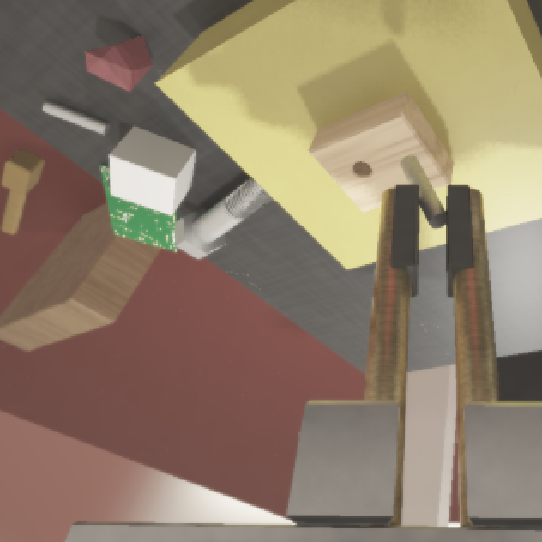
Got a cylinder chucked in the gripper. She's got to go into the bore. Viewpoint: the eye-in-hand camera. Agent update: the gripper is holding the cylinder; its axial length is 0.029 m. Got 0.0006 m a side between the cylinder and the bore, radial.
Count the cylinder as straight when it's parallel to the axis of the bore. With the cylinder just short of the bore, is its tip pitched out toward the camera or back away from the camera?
Back away from the camera
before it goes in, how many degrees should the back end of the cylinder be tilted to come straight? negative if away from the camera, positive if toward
-9°
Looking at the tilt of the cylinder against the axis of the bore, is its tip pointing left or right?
left
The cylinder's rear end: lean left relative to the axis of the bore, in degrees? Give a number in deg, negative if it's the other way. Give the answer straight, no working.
-24
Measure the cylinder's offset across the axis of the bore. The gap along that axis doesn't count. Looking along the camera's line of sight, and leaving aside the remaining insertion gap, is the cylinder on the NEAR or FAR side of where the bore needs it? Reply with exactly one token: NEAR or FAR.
NEAR
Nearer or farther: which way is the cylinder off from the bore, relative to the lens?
Nearer
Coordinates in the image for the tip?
(409, 162)
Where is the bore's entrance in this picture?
(361, 170)
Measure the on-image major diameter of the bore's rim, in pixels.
20
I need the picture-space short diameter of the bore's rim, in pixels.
14
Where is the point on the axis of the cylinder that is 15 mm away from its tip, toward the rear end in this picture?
(423, 191)
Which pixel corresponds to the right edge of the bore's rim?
(371, 172)
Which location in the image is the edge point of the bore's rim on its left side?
(352, 167)
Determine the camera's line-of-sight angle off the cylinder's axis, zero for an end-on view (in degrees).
42
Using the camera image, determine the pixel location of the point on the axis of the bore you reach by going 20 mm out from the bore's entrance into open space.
(349, 209)
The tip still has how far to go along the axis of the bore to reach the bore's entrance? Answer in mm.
10.4 mm
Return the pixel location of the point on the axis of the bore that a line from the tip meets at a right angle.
(355, 189)
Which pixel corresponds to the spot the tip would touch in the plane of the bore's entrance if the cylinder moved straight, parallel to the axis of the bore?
(413, 142)
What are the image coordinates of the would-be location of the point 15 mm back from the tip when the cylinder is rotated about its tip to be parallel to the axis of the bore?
(402, 194)
